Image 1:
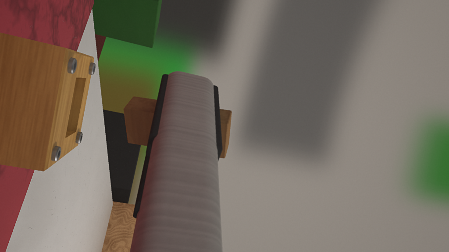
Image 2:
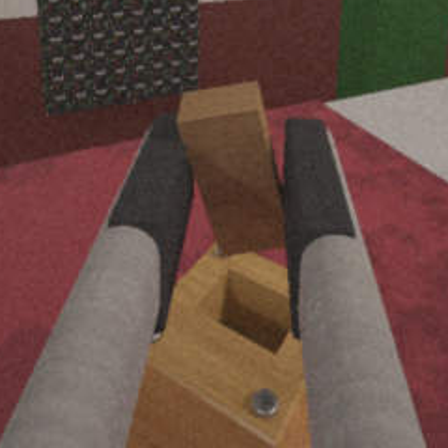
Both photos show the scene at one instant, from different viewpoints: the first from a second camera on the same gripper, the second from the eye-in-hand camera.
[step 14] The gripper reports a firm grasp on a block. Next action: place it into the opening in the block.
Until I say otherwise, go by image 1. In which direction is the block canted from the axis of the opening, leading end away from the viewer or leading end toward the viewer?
Away

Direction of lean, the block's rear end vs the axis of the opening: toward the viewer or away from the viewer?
Toward

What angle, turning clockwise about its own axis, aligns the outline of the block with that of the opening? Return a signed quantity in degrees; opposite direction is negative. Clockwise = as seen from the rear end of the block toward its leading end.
+29

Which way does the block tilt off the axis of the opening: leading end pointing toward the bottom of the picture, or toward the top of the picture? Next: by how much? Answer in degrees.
Down, 3 deg

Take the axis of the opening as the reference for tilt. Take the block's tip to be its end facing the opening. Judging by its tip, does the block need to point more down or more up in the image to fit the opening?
up

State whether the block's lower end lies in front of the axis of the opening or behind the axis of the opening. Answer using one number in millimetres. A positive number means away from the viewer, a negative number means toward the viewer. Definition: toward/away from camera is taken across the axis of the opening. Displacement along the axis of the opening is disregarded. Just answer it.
+0.5

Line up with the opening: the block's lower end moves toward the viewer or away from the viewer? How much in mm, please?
Toward, 0.5 mm
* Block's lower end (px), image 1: (130, 119)
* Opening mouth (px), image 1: (76, 106)
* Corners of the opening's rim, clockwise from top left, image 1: (76, 77), (86, 77), (76, 131), (65, 138)
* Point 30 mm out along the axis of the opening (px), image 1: (148, 120)
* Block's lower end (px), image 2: (256, 235)
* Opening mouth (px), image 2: (249, 307)
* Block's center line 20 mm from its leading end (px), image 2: (240, 178)
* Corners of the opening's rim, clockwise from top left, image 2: (228, 268), (304, 305), (275, 355), (193, 309)
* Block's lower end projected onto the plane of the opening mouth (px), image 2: (253, 307)
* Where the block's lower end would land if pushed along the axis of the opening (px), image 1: (76, 108)

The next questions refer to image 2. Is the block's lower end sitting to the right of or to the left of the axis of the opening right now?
Right

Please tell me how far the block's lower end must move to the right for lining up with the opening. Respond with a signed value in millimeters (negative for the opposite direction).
-1.1

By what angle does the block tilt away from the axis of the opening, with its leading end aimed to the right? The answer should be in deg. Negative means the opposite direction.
+13

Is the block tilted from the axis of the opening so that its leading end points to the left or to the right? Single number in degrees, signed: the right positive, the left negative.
+13
